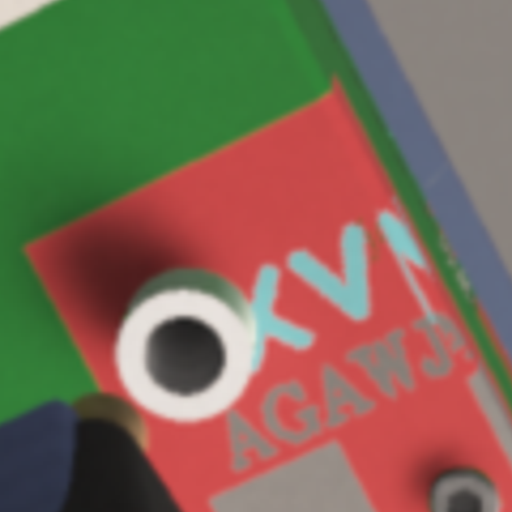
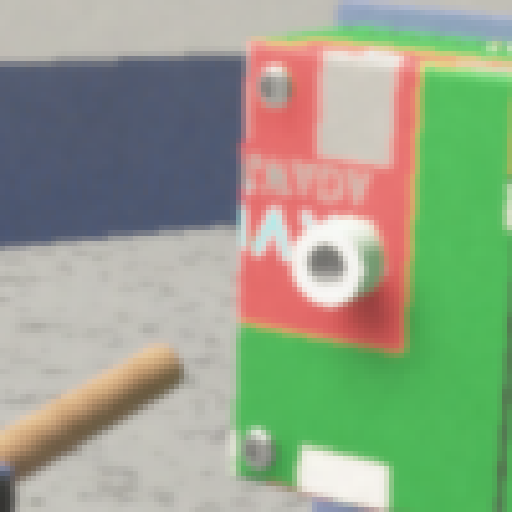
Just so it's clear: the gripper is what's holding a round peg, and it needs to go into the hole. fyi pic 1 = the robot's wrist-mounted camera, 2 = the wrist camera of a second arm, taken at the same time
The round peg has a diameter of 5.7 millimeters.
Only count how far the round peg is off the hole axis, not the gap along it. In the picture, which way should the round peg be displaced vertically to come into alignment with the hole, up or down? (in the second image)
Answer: Up
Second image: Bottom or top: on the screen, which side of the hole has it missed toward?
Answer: bottom
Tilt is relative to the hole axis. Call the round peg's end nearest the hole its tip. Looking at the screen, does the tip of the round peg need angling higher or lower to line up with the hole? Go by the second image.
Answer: Lower
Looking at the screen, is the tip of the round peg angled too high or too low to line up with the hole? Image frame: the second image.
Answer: Too high
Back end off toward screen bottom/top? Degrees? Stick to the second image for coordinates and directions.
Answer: Toward screen bottom, 7°
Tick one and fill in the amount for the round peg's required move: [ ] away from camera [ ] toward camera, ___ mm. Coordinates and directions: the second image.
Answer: Toward camera, 2.6 mm
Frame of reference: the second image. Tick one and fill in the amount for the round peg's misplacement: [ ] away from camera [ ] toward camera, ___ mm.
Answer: Away from camera, 2.6 mm
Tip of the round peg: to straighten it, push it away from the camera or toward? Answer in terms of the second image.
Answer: Away
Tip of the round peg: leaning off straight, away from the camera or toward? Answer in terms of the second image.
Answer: Toward
